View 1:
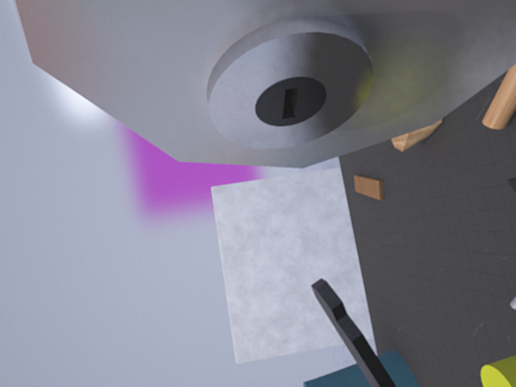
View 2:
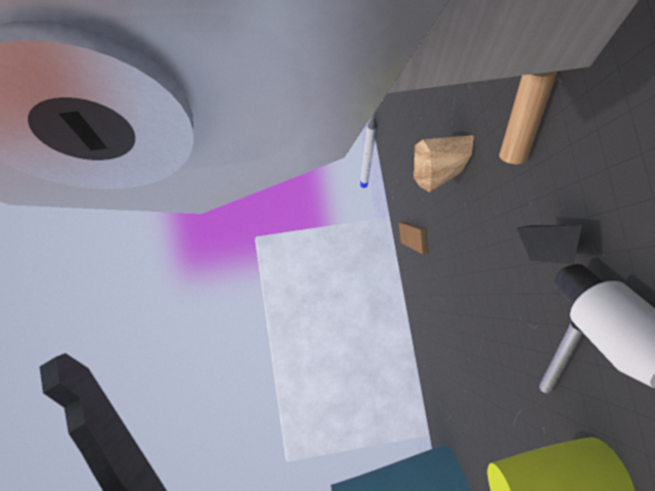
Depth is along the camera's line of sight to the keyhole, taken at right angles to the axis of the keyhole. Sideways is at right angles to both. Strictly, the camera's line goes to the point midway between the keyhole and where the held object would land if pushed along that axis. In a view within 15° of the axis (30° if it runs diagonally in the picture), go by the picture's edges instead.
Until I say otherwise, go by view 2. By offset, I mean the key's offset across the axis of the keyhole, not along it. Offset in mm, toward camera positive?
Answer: -3.0 mm

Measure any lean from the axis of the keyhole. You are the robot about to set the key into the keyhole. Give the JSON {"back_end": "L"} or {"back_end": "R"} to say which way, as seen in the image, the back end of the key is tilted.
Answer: {"back_end": "R"}

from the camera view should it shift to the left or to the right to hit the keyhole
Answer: to the right

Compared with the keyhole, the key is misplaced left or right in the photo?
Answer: Left

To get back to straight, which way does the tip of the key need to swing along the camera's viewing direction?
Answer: Away from the camera

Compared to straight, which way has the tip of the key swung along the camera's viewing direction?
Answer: Toward the camera

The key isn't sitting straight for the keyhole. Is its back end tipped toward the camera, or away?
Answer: Away
